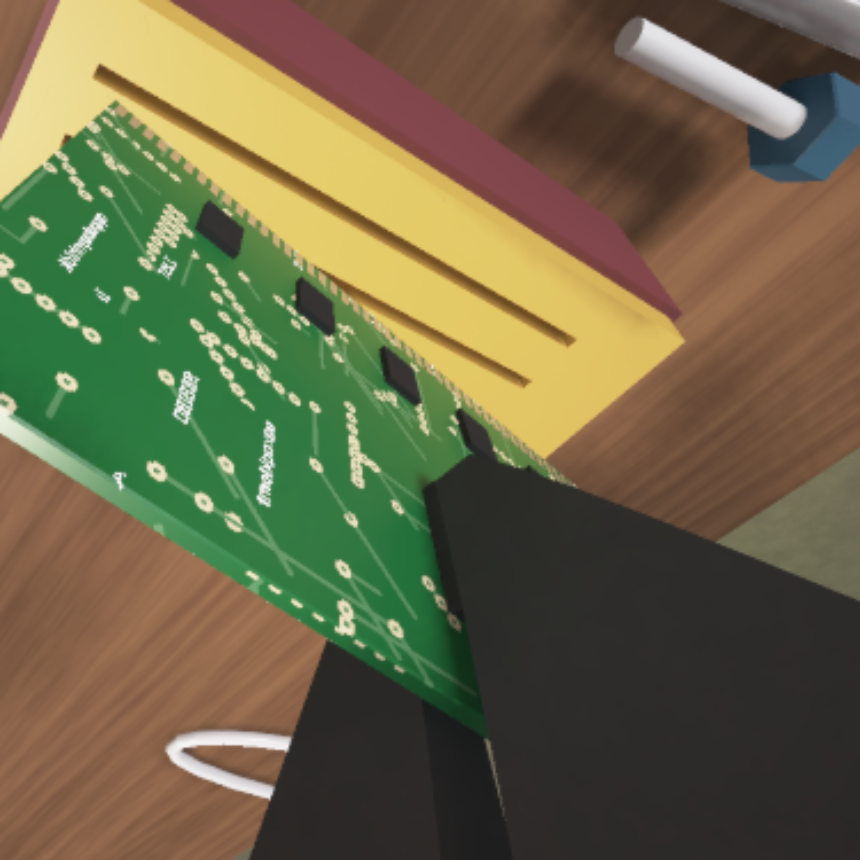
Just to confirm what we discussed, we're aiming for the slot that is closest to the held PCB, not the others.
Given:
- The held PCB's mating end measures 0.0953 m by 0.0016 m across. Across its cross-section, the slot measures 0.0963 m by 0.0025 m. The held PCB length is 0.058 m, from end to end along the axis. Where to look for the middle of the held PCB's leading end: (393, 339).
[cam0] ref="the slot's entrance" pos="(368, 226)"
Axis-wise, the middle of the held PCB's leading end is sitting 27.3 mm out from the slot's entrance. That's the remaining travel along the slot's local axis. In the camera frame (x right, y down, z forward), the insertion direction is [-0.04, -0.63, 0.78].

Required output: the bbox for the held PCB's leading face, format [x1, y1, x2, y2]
[124, 113, 598, 510]

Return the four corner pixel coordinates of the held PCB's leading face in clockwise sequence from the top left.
(132, 113), (598, 504), (590, 510), (124, 123)

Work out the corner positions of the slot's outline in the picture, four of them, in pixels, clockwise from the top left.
(109, 68), (571, 335), (561, 344), (102, 84)

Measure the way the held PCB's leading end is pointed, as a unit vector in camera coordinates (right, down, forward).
[0.00, -0.48, 0.88]

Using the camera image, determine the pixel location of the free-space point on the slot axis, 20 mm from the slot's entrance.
(383, 296)

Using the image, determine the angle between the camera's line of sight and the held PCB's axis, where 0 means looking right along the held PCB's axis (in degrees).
29 deg

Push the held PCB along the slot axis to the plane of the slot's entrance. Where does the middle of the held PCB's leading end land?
(371, 238)

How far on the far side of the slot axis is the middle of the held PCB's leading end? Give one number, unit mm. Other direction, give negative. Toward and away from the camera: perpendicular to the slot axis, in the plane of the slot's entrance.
2.5

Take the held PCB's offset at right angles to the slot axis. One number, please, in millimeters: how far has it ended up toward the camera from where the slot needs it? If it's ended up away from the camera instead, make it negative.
-2.5 mm

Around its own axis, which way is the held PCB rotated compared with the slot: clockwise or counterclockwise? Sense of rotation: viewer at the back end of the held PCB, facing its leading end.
clockwise

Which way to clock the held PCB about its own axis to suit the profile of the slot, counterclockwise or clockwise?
counterclockwise

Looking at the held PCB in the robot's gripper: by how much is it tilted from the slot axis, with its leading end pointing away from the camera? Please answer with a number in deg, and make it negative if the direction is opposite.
11

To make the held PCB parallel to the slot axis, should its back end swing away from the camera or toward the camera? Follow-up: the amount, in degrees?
away, 11 deg
